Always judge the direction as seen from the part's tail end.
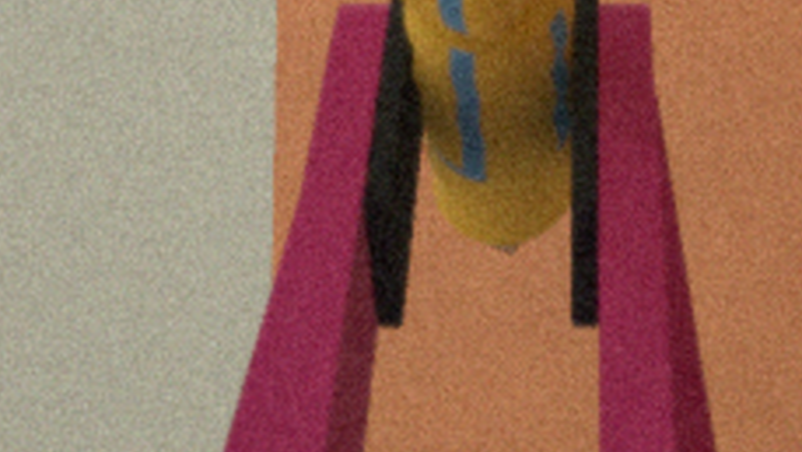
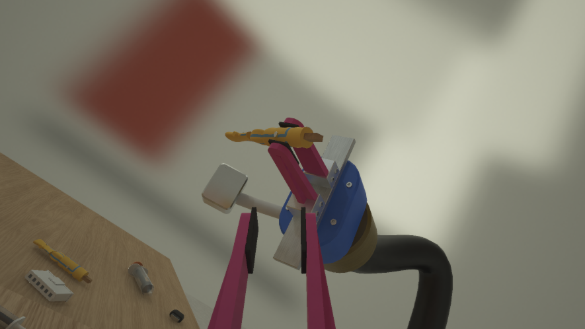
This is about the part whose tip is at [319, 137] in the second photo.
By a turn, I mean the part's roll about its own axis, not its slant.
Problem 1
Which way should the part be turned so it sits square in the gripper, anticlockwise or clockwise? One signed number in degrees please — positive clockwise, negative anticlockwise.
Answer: -22.3
